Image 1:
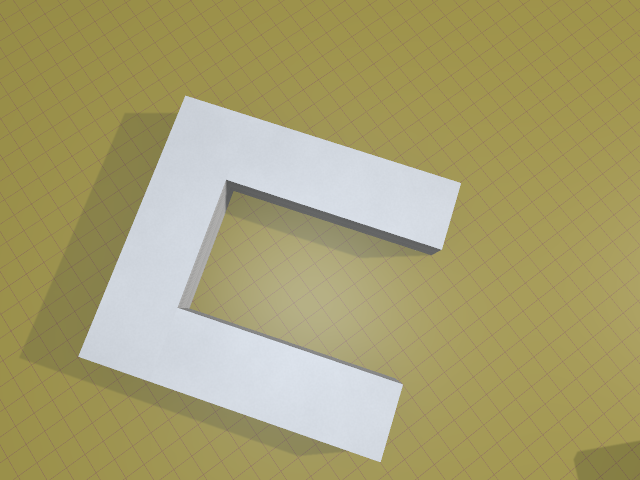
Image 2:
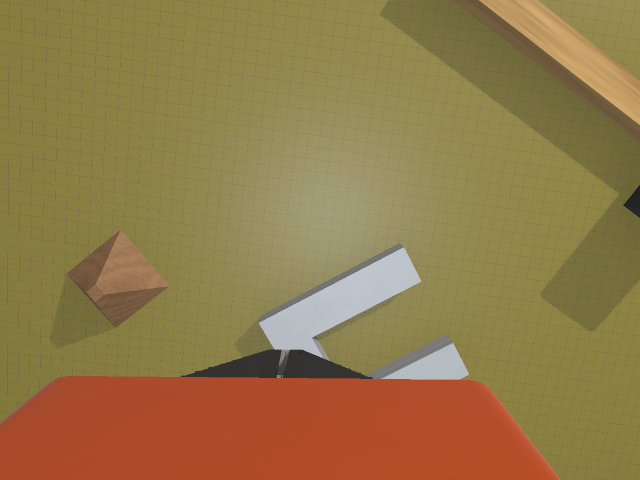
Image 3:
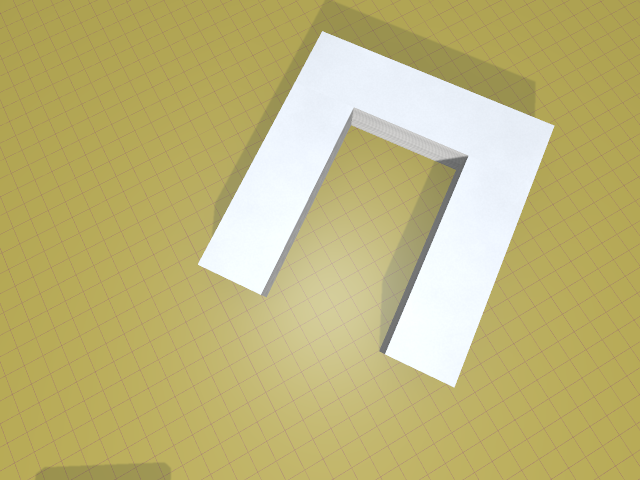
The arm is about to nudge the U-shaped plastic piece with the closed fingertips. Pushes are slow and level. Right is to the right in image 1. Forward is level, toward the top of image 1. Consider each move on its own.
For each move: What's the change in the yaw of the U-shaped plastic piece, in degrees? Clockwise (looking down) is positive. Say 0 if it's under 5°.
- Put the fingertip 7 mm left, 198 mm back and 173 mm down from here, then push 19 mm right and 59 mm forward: -10
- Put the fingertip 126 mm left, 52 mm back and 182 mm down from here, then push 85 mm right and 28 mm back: 0
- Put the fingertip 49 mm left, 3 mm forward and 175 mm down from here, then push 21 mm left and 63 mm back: -25
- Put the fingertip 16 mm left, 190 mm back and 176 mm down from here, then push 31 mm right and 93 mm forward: -29
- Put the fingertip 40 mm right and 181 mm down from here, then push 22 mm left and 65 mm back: 17
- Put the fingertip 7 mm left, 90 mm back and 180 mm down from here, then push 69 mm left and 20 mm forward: 0
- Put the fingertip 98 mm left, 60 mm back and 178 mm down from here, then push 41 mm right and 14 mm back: 0
